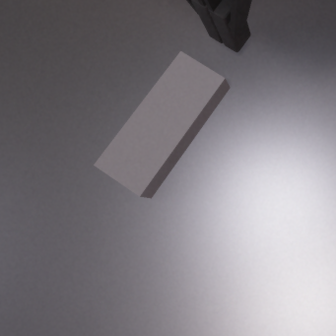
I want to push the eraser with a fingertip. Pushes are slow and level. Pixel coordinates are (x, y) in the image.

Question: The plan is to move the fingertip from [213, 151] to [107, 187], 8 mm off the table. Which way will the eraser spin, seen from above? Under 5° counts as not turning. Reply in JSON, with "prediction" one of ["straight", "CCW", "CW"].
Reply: {"prediction": "CW"}
